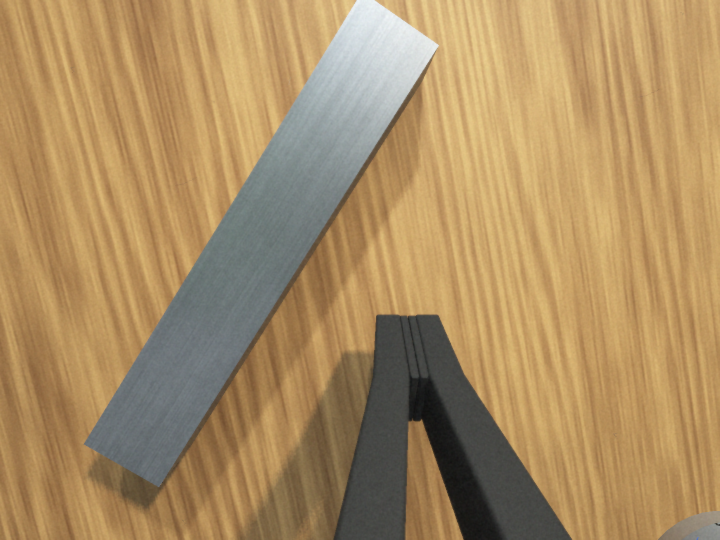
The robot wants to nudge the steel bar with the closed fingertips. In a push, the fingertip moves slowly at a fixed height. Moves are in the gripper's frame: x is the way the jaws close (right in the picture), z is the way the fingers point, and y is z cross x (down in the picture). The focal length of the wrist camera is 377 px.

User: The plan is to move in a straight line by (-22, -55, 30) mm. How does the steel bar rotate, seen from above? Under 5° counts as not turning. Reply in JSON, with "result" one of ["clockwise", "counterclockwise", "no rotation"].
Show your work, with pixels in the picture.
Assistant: The push goes from (405, 337) to (333, 123).
In the picture, it goes mostly up.
The center of mass is at (265, 249).
The push's line passes right of the center of mass.
Pushing up, right of the center of mass, turns it counterclockwise.
Answer: {"result": "counterclockwise"}

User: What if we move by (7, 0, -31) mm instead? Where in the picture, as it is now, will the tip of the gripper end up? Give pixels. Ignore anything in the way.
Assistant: (449, 428)

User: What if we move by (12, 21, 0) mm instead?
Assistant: (434, 384)
